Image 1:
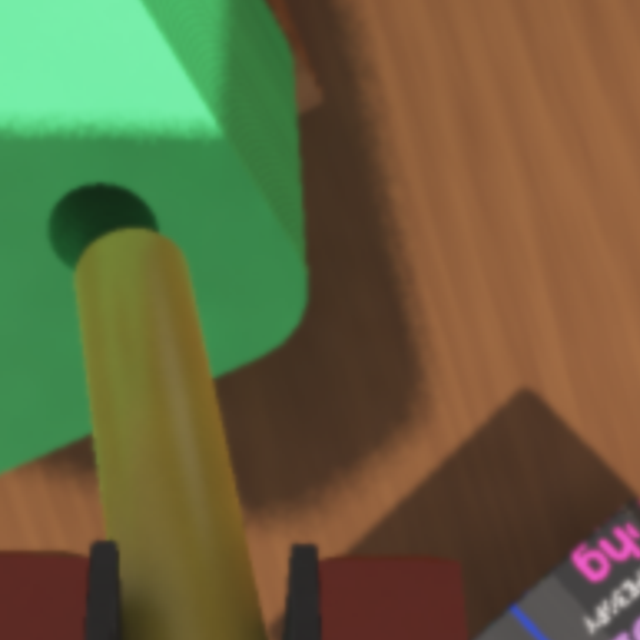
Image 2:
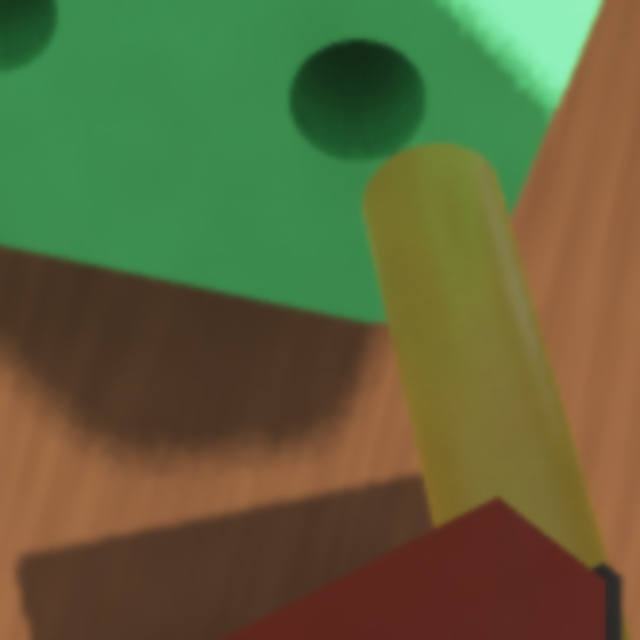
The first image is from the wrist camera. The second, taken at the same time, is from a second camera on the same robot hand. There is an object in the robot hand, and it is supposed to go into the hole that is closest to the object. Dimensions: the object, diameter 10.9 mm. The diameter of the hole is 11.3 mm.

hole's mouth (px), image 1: (103, 232)
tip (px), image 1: (132, 278)
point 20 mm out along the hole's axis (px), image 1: (91, 352)
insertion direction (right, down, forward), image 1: [0.01, -0.72, 0.69]
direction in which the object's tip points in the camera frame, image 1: [-0.13, -0.71, 0.69]
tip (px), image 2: (431, 200)
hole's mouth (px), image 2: (358, 102)
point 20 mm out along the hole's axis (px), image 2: (372, 253)
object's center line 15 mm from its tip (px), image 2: (467, 338)
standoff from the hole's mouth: 13.2 mm
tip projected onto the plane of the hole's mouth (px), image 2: (418, 104)
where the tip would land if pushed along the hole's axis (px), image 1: (137, 203)
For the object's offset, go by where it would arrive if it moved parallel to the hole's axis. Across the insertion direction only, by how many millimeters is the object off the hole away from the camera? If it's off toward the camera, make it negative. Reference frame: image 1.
-3.8 mm
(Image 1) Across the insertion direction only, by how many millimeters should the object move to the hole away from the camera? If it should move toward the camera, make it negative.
+3.8 mm
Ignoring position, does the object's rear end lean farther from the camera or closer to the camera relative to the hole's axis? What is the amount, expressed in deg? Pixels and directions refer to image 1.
1° closer
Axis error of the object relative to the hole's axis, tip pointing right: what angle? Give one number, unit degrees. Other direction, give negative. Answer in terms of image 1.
-8
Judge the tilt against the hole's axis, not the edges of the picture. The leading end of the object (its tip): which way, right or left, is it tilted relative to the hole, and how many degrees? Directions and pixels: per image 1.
Left, 8°
